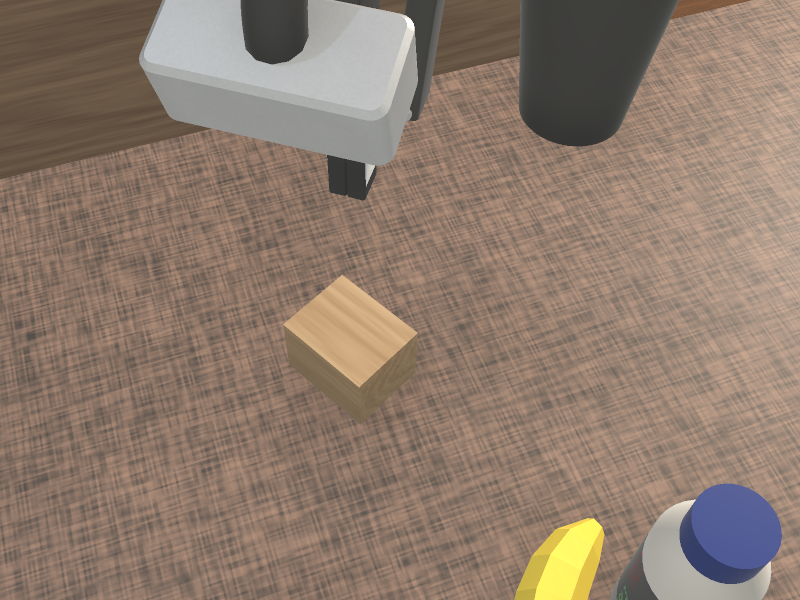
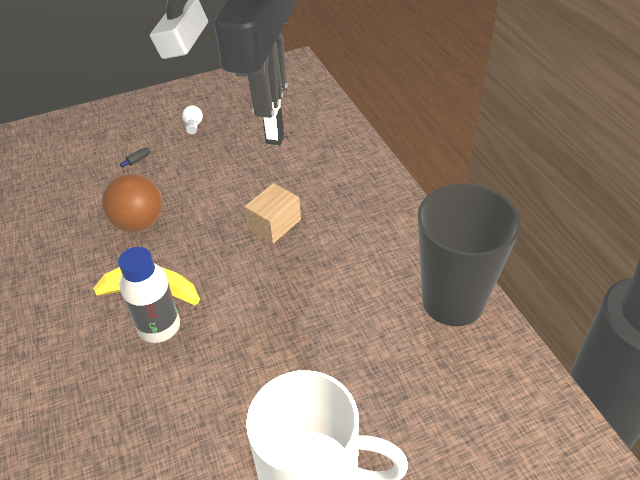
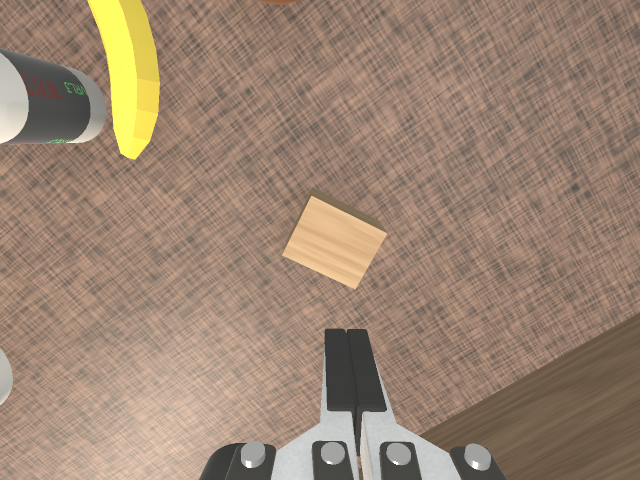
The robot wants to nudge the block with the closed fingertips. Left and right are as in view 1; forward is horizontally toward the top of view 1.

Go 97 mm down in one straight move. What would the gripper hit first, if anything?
The block
